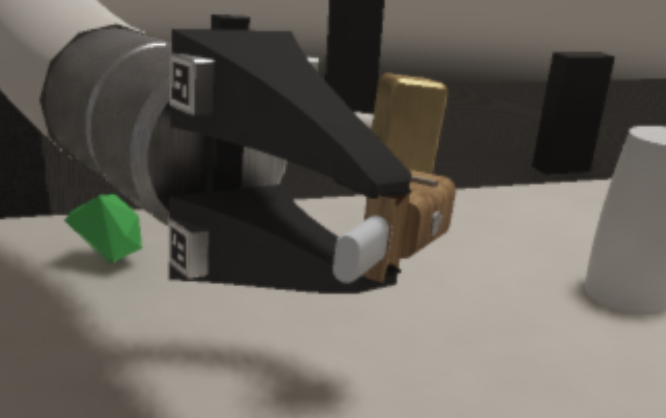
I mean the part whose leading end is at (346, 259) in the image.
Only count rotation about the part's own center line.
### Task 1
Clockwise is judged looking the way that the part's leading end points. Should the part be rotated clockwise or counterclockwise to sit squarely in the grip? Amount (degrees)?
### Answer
clockwise, 0.6°
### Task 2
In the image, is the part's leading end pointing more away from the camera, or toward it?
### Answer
toward
